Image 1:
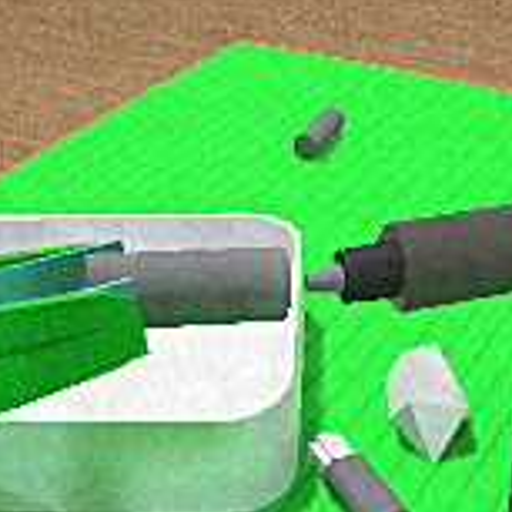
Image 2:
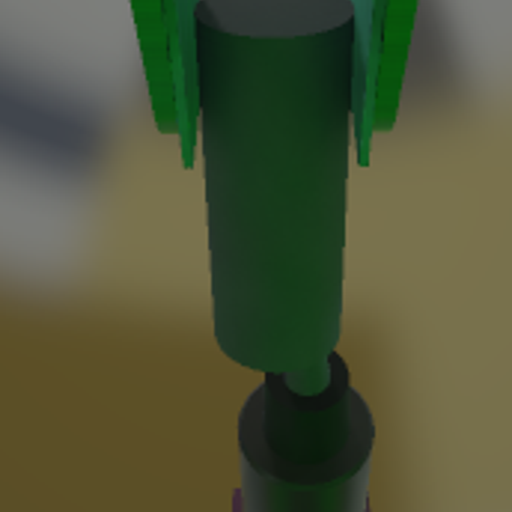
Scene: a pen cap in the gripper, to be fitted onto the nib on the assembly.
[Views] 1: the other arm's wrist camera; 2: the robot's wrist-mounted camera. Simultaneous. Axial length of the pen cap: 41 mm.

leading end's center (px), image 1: (281, 283)
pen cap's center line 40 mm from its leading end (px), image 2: (274, 19)
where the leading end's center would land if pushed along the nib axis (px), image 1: (300, 280)
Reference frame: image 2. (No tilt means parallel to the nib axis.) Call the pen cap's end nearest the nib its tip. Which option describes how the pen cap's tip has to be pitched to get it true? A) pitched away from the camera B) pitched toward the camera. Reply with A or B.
A
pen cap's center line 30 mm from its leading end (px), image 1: (139, 290)
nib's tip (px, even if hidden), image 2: (308, 339)
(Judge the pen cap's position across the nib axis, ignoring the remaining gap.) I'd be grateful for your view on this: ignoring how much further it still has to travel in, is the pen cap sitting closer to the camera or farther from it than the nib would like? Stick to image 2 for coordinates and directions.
closer
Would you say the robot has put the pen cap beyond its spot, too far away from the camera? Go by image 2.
No
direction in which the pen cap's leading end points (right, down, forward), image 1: [0.90, -0.05, 0.43]
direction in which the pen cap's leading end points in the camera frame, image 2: [0.01, 0.86, 0.50]
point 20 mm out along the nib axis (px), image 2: (311, 226)
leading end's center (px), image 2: (277, 327)
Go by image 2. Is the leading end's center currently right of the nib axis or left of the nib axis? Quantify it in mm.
left, 3.9 mm
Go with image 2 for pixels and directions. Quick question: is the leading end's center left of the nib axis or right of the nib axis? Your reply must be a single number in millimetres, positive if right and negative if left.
-3.9
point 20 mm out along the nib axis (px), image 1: (211, 300)
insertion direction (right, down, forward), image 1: [0.92, -0.17, 0.36]
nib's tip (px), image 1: (305, 283)
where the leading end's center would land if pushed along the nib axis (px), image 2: (277, 349)
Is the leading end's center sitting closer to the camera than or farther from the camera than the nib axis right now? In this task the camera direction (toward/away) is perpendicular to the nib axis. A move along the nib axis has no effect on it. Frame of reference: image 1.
farther
